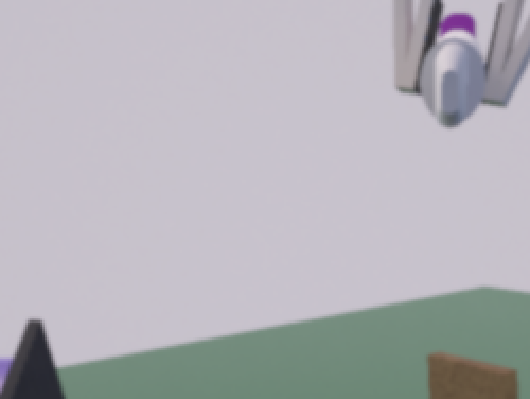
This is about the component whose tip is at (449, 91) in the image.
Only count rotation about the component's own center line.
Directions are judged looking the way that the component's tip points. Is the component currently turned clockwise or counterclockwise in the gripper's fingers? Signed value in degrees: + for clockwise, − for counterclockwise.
+7
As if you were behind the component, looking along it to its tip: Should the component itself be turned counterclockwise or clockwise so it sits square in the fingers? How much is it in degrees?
Counterclockwise, 7°
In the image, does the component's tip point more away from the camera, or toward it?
Toward
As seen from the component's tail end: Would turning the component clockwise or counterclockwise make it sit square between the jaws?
Counterclockwise
